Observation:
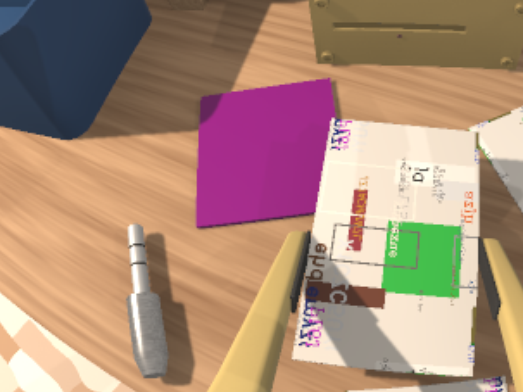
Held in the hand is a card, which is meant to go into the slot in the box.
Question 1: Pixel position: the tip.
(405, 125)
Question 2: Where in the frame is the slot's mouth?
(399, 27)
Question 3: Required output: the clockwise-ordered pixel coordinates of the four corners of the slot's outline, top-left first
(333, 23), (465, 26), (464, 32), (334, 28)
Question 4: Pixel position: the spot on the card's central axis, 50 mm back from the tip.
(393, 257)
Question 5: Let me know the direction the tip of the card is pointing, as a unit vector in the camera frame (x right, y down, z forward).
[0.12, -0.85, 0.52]
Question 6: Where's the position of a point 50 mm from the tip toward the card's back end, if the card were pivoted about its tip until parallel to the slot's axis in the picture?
(403, 255)
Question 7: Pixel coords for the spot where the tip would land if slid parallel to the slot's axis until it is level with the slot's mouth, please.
(404, 28)
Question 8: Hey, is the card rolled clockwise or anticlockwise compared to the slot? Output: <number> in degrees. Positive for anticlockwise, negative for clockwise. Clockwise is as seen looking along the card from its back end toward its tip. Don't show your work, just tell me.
-1.5
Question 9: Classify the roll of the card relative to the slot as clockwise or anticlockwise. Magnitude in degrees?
Clockwise, 1.5 degrees
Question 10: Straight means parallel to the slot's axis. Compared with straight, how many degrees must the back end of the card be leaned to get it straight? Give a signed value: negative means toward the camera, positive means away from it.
-2.7°
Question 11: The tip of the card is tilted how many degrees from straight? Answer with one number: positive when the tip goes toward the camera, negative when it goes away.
+2.7°
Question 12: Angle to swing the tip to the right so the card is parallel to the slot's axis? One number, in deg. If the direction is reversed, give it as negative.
-3.6
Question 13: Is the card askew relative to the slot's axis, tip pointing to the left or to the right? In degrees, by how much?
Right, 3.6 degrees
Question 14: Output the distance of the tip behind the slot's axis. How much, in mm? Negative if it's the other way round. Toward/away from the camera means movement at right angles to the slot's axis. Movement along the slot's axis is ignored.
+0.8
